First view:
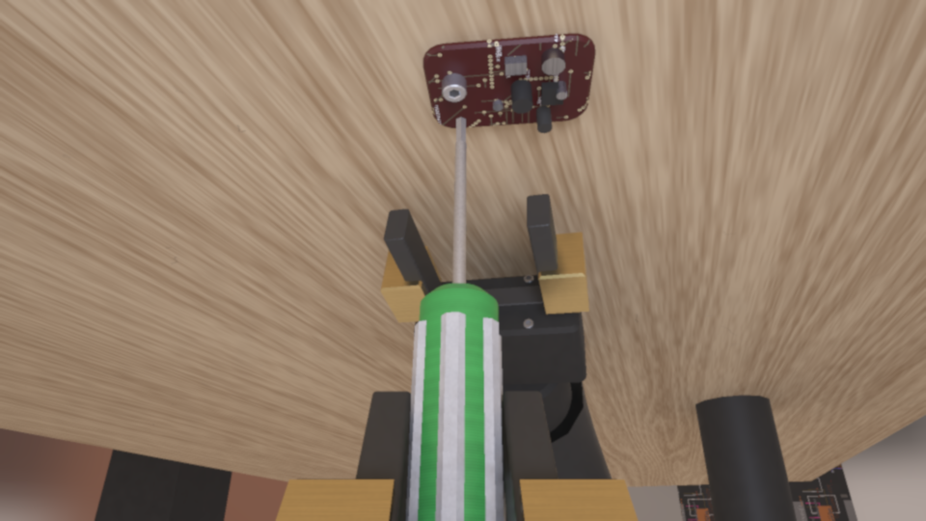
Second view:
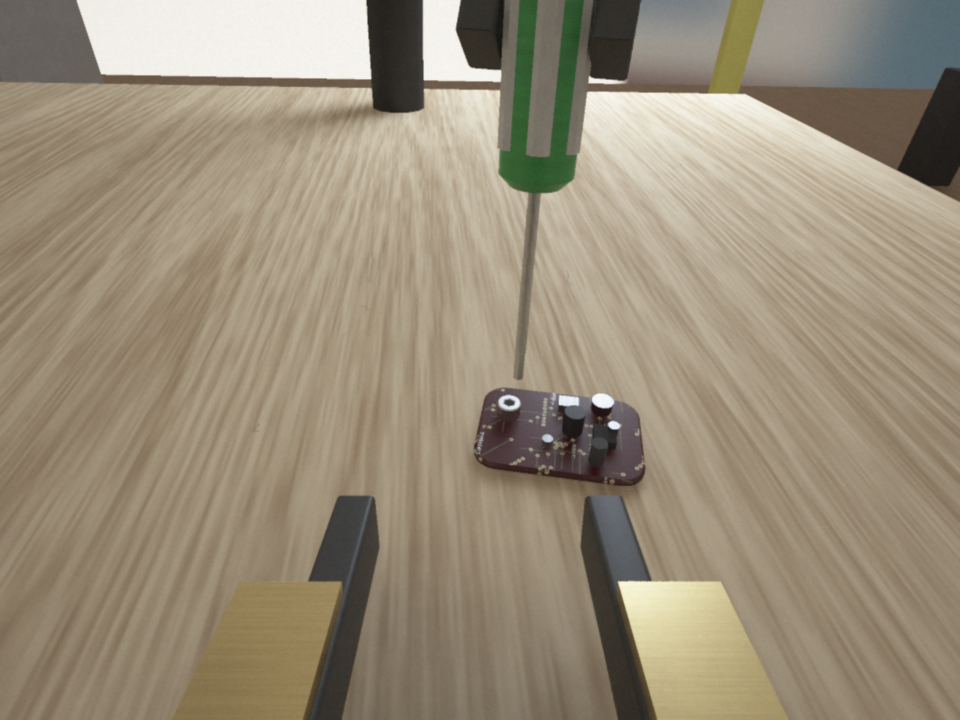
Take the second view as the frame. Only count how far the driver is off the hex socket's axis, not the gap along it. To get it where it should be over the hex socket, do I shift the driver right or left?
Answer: left
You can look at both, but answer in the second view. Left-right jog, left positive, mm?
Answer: 2.2 mm
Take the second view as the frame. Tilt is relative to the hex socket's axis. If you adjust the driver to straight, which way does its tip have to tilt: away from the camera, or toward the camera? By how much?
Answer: Away from the camera, 4 degrees
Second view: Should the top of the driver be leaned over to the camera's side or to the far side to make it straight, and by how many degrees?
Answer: To the camera's side, 4 degrees.
